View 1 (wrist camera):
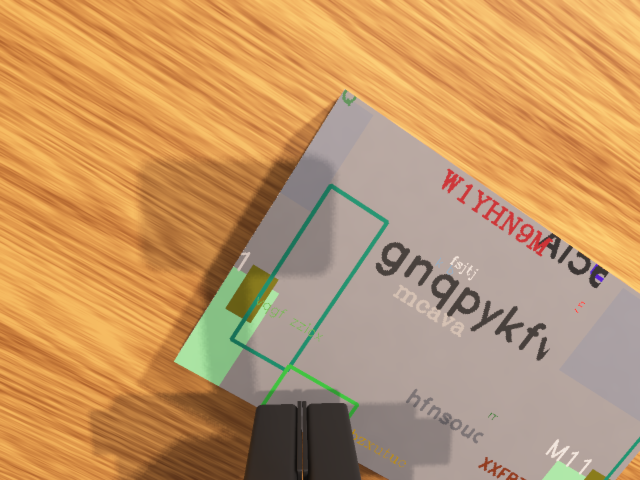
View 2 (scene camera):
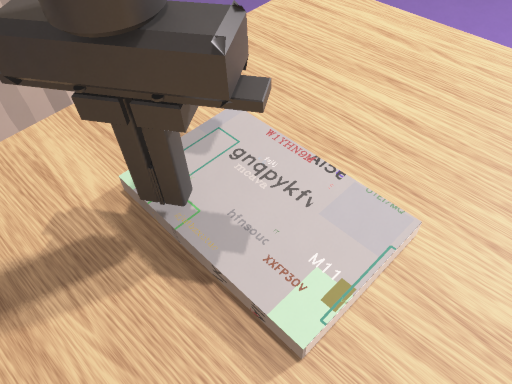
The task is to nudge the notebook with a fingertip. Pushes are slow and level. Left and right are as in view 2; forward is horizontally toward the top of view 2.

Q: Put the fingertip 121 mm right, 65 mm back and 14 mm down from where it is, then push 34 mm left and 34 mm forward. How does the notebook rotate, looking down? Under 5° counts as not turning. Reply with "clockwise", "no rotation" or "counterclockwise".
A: no rotation
